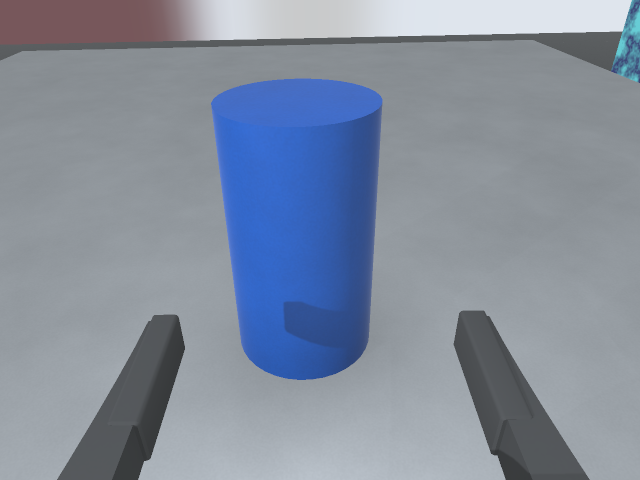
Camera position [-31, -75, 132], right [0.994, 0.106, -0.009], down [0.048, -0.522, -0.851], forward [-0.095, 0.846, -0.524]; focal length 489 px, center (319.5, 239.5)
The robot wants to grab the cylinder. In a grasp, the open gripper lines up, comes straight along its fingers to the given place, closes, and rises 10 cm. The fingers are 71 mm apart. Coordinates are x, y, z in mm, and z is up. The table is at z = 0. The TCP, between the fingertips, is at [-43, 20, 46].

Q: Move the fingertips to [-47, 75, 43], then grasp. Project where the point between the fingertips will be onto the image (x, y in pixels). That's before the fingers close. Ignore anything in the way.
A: [324, 231]

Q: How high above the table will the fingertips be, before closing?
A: 43 mm

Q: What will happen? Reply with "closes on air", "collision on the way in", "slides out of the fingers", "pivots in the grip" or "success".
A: success
